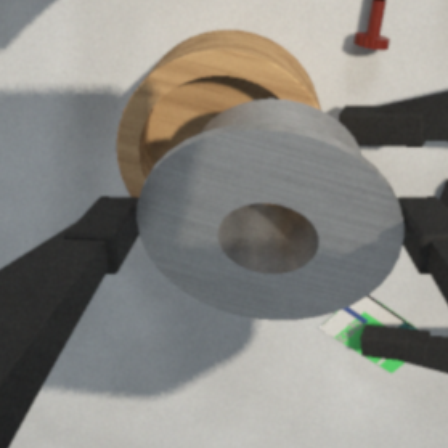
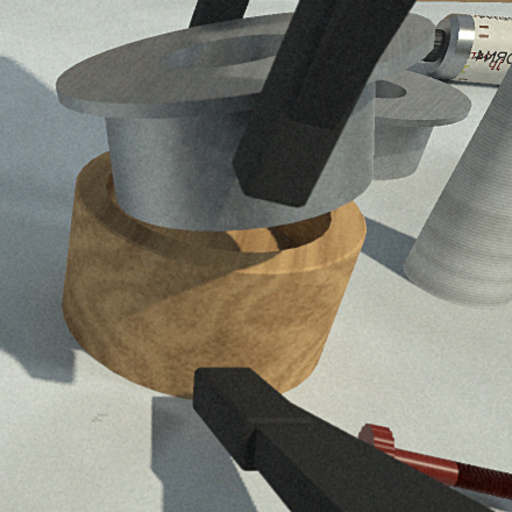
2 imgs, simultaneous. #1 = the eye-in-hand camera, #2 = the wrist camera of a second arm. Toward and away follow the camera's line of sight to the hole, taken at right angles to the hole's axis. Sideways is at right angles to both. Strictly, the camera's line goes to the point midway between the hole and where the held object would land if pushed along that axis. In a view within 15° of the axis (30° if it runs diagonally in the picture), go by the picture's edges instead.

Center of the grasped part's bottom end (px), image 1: (276, 173)
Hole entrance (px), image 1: (221, 157)
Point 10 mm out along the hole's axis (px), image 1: (218, 174)
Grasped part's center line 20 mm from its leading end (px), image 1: (268, 237)
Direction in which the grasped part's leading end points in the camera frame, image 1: [0.09, -0.55, 0.83]
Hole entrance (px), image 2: (215, 195)
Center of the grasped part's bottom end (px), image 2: (236, 180)
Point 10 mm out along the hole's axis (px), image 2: (227, 145)
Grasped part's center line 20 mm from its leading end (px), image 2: (228, 57)
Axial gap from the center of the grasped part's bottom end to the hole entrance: 9.4 mm
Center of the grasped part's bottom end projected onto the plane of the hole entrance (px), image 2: (224, 229)
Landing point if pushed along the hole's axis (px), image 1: (276, 157)

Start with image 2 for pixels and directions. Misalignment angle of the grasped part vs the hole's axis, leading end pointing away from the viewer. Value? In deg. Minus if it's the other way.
-2

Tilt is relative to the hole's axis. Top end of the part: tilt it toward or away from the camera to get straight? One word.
toward

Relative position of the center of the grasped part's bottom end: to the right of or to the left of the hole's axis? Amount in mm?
Right, 2.9 mm

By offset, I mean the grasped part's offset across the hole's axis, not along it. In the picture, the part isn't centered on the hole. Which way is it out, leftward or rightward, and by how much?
Rightward, 2.9 mm

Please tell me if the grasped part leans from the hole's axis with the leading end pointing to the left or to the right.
Right

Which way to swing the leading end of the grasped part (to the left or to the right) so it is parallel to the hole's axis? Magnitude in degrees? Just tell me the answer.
Left, 16 deg

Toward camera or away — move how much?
12.8 mm away from the camera.

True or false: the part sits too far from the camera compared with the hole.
False

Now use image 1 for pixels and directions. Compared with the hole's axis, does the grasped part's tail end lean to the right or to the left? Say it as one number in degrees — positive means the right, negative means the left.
-4

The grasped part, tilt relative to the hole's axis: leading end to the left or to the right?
Right

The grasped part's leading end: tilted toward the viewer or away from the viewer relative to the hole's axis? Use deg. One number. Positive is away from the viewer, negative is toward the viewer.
-15

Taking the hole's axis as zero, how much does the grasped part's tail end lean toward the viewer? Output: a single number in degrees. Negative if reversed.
-15
